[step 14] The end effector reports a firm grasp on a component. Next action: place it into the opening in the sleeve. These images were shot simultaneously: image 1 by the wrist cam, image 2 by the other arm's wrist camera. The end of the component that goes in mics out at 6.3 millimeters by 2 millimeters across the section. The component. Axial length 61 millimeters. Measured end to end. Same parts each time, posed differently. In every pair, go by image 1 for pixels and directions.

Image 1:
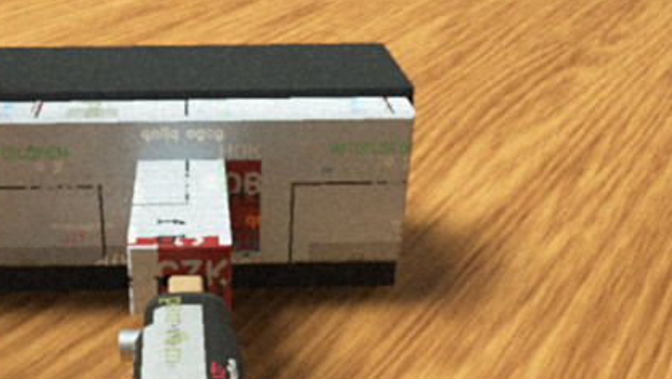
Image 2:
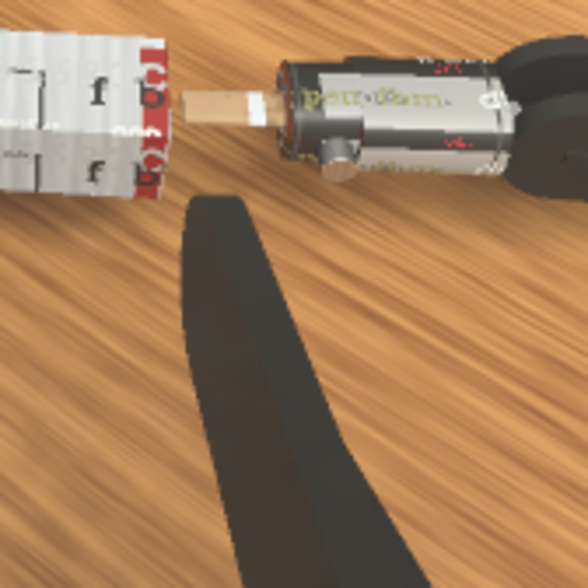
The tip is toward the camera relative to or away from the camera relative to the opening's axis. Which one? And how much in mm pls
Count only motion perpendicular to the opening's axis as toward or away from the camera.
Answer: 2 mm toward

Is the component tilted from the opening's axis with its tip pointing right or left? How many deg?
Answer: 1° left

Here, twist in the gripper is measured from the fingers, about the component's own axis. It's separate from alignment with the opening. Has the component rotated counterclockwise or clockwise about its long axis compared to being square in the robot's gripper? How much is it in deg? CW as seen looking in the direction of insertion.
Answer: 0°

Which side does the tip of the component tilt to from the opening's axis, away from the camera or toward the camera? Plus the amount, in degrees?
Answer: 1° away
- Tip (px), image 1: x=185, y=280
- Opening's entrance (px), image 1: x=180, y=281
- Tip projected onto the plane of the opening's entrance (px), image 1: x=185, y=273
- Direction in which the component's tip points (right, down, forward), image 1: [-0.04, -0.47, 0.88]

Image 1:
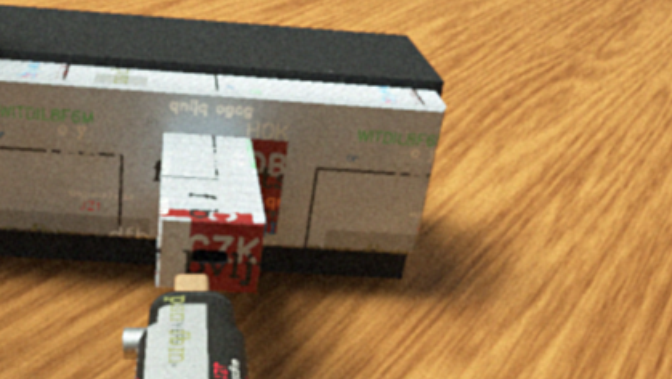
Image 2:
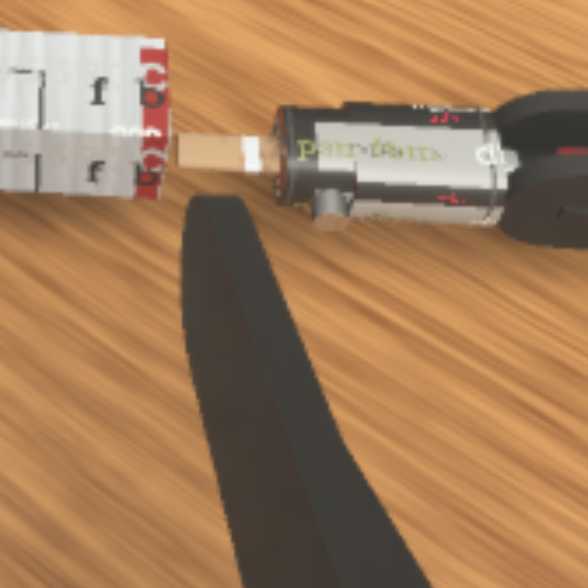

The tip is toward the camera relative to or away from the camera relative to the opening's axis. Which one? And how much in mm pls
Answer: 3 mm away

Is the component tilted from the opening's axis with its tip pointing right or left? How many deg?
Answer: 0°

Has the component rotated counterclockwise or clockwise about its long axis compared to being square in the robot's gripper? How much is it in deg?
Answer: 0°

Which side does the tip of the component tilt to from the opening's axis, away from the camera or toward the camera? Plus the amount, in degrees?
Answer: 1° away
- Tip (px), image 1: x=191, y=278
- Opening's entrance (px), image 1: x=209, y=256
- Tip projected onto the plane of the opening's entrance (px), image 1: x=191, y=272
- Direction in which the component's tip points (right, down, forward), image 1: [-0.02, -0.48, 0.88]

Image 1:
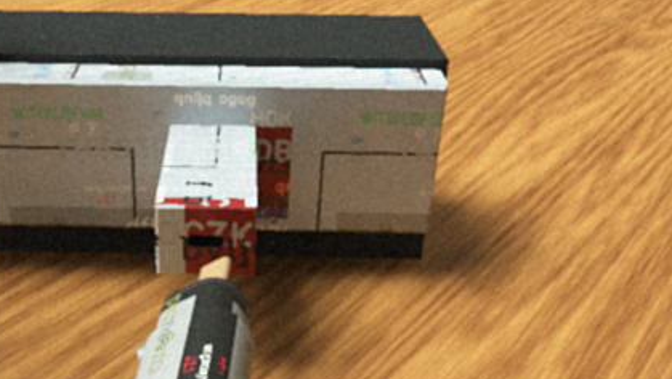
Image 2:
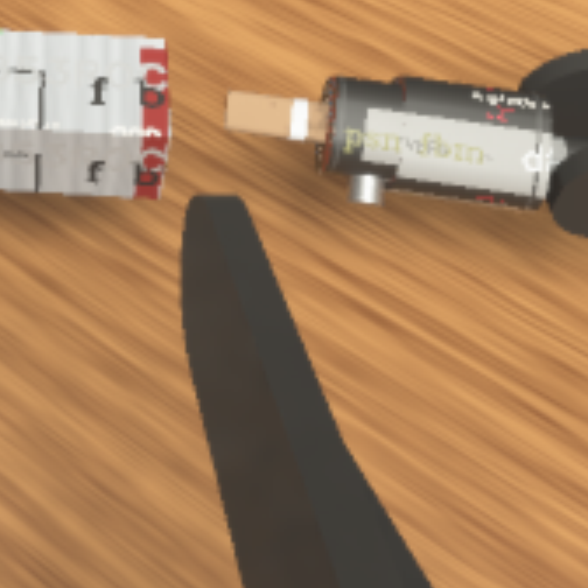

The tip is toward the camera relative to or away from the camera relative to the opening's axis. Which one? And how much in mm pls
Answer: 0 mm

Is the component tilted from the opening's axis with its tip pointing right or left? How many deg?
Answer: 4° right

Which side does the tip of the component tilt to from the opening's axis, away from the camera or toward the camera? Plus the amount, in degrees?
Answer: 2° toward
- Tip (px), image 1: x=216, y=265
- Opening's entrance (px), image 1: x=205, y=241
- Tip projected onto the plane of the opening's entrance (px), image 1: x=217, y=241
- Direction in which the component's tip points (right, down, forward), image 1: [0.11, -0.53, 0.84]
